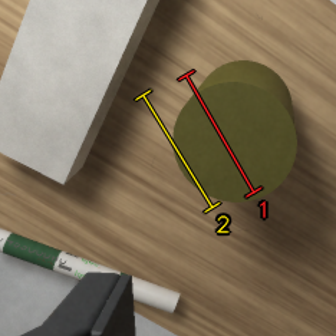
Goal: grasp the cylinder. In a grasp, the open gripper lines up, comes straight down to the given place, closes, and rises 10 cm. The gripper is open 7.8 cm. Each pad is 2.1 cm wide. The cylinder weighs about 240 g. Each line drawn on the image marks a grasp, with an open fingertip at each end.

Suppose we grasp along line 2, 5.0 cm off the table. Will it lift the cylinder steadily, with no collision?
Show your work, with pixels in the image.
Open fingertips: [143, 95] and [212, 207]
Way in: clear.
The fingers overlap it by 3.2 cm from their tips.
They meet a corner or a slope.
That's too steep for friction to hold.
Answer: No.
